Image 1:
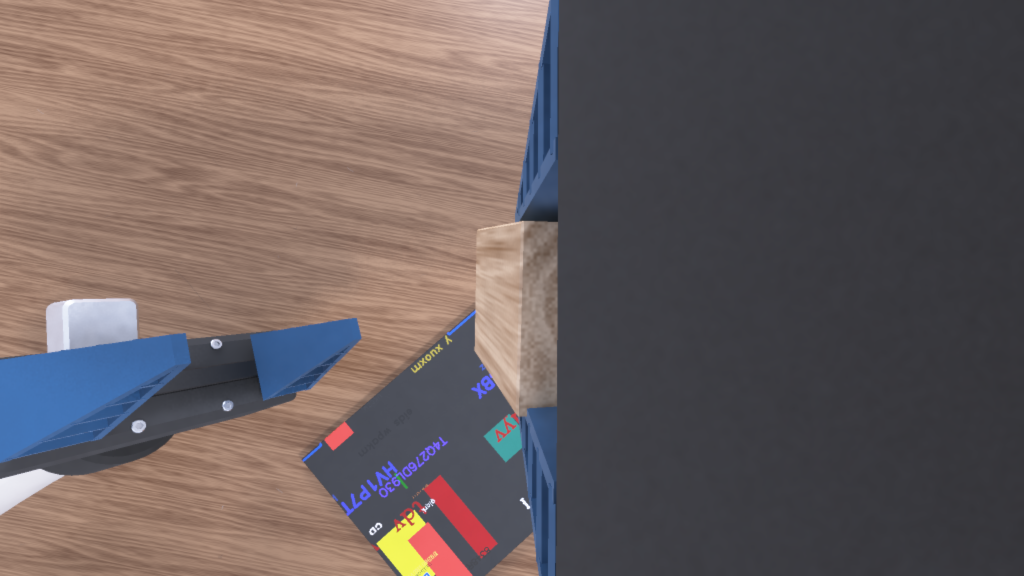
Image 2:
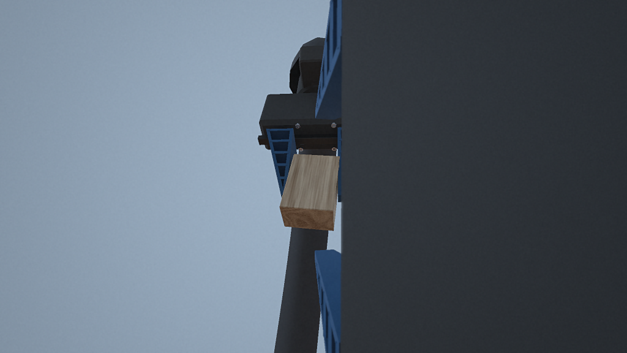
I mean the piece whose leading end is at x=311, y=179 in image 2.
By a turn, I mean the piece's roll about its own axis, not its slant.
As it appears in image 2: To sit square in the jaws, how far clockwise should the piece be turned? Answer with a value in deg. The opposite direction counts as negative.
-5

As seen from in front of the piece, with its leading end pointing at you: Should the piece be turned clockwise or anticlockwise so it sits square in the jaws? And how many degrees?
Anticlockwise, 5°

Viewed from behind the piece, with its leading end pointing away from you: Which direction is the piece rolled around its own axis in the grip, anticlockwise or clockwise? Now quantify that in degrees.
Anticlockwise, 5°

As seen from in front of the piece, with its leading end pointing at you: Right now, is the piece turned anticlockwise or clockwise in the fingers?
Clockwise
